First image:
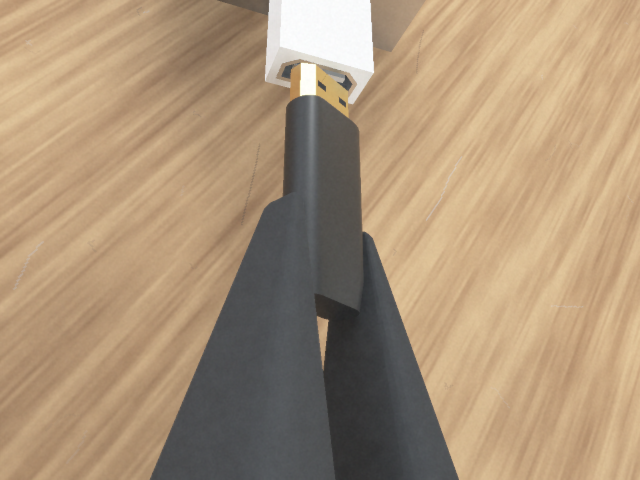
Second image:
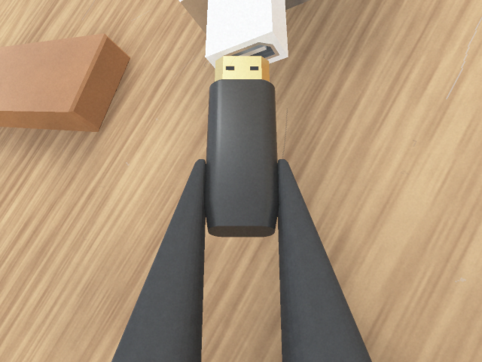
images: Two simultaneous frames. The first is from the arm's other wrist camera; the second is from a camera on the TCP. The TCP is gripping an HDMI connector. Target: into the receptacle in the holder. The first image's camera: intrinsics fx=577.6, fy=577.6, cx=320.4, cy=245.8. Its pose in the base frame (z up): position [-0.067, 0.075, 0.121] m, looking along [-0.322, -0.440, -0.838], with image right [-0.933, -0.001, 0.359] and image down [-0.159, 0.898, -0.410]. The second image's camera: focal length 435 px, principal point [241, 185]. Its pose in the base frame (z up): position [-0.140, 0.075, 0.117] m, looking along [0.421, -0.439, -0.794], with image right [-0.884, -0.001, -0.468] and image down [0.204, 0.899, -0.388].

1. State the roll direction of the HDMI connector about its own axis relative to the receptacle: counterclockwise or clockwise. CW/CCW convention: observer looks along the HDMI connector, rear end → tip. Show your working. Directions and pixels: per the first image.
Across its tip, its midline runs from [315, 87] to [332, 77]
Matched to the receptacle, that would run from [319, 89] to [327, 75]
So it's rolled about 28° clockwise
So: clockwise
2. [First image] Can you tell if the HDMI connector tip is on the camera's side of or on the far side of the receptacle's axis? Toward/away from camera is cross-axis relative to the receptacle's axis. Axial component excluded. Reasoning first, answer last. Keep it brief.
The first image: tip at [323, 82], receptacle at [318, 77]
The second image: tip at [242, 61], receptacle at [246, 57]
Let g be the gap along the axis, d the offset away from the first image's camera, and s the offset to the right in the first image
s ≈ 1.0 mm
In the first image it looks 1.0 mm out along the axis: 0.74 g + 0.67 d = 1.0
In the second image it looks -1.2 mm across the axis (right is positive): 0.74 d + 0.67 s = -1.2
Solving: g = 3.6 mm, d = -2.5 mm
So: camera's side
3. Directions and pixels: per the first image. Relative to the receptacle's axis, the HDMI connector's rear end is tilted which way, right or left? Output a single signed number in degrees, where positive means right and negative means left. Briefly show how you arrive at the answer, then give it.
Tip at [323, 82]
30 mm back along its center line: [323, 214]
If it were straight, that would be at [323, 214]
The difference has a component of 0.4 px left
At about 5.7 px/mm, that's 0.4 / 5.7 = 0.1 mm
Its rear end leans asin(0.1 / 30) = 0° that way
So: 0
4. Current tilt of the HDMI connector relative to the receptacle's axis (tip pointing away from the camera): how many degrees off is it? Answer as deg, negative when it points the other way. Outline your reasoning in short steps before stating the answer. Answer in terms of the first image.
Tip at [323, 82]
30 mm back along its center line: [323, 214]
If it were straight, that would be at [323, 214]
The difference has a component of 0.2 px towards the camera
At about 2.79 px/mm, that's 0.2 / 2.79 = 0.1 mm
Its rear end leans asin(0.1 / 30) = 0° that way
So: 0
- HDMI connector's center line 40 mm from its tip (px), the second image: [241, 200]
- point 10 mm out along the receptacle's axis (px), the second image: [246, 86]
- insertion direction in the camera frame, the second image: [0.00, -0.90, 0.44]
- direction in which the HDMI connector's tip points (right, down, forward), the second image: [0.00, -0.90, 0.44]
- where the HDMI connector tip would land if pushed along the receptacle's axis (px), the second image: [242, 50]
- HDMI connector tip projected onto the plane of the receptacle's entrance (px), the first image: [323, 68]
